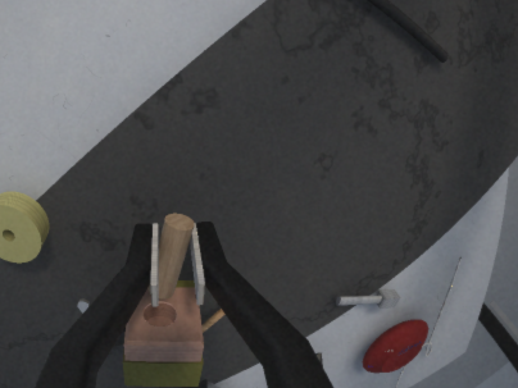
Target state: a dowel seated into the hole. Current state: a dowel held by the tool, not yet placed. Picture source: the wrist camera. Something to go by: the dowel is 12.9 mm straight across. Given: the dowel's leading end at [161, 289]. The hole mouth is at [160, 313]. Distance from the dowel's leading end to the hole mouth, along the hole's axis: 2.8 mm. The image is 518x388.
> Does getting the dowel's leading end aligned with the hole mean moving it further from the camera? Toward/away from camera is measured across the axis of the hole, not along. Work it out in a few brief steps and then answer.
Tip at [161, 289], hole at [160, 313]
Gap along the axis ≈ 2.8 mm
Pushed straight in, it lands at [160, 293]
Its miss has a component of 19.8 px further from the camera
Scale that way ≈ 1.48 px/mm
Offset = 19.8 / 1.48 = 13.4 mm
Answer: No

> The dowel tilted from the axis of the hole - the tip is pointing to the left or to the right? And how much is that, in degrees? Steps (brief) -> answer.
Tip at [161, 289]
30 mm back along its center line: [174, 242]
If it were straight, that would be at [163, 241]
The difference has a component of 11.3 px to the right
At about 2.28 px/mm, that's 11.3 / 2.28 = 5.0 mm
Its tail end leans asin(5.0 / 30) = 10° that way, so its tip points to the left
Answer: Left, 10 degrees
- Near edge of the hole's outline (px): [159, 325]
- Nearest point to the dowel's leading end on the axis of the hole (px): [160, 309]
